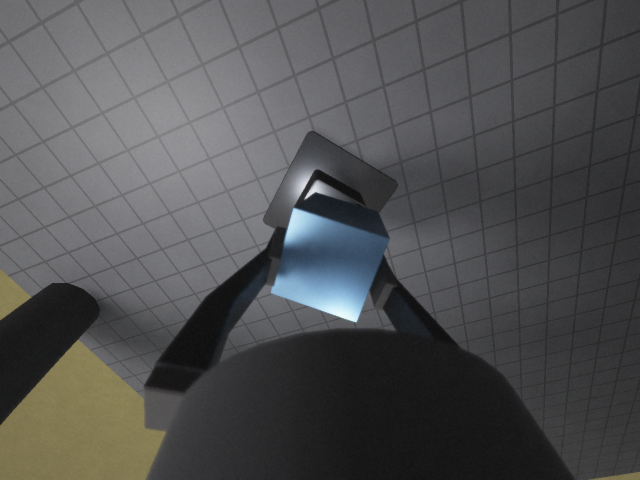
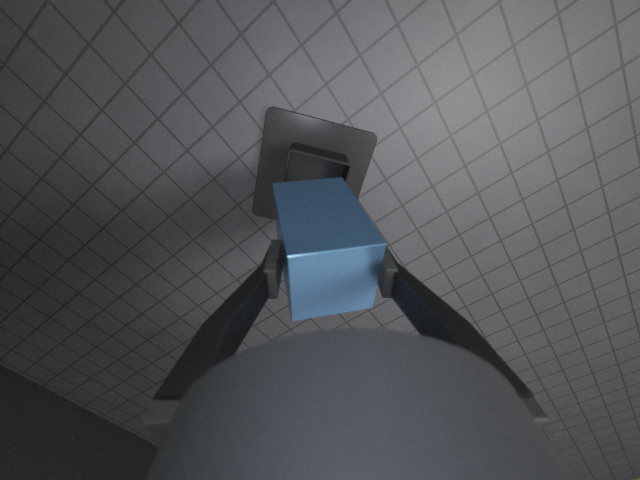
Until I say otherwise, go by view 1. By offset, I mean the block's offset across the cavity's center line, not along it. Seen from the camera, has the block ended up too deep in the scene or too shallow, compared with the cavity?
Too shallow
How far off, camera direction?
3 mm too close to the camera.
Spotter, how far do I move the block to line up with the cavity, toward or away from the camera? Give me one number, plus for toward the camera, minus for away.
-3 mm
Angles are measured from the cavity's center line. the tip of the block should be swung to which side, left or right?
left
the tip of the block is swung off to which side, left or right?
right
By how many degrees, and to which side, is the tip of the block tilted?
6.6° to the right
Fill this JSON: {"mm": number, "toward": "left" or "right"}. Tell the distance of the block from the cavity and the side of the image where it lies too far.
{"mm": 6, "toward": "right"}
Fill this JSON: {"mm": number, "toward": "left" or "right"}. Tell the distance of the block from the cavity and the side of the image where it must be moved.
{"mm": 6, "toward": "left"}
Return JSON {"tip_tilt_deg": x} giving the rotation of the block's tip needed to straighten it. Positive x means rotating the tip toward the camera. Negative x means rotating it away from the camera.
{"tip_tilt_deg": 13.7}
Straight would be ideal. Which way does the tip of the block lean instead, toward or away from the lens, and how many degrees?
Away from the lens, 13.7°
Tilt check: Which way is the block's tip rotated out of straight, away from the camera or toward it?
The tip is rotated 13.7° away from the camera.
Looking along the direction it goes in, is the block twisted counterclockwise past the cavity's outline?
Yes.
